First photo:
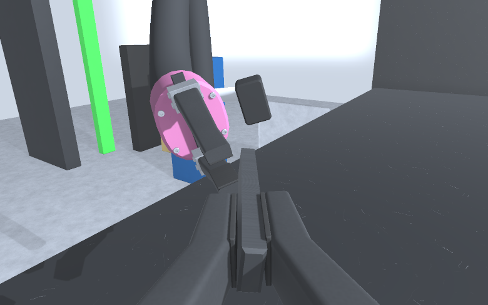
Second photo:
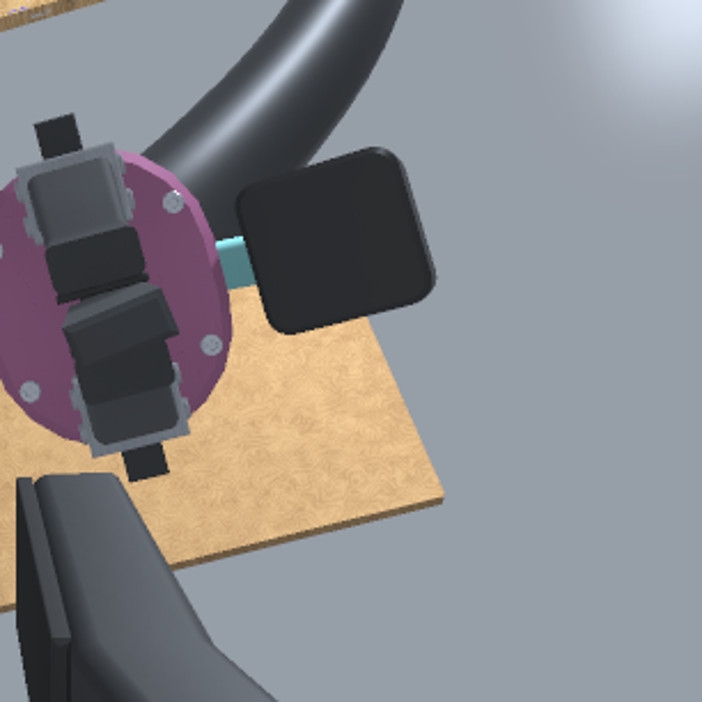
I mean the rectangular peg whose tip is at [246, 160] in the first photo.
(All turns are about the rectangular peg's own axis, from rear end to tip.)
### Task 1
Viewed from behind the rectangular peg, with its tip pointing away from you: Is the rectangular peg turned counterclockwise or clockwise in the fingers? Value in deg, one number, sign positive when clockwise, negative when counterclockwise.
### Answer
8
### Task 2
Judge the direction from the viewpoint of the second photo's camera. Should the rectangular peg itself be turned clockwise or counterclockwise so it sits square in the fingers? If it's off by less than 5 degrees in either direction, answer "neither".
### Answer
Clockwise
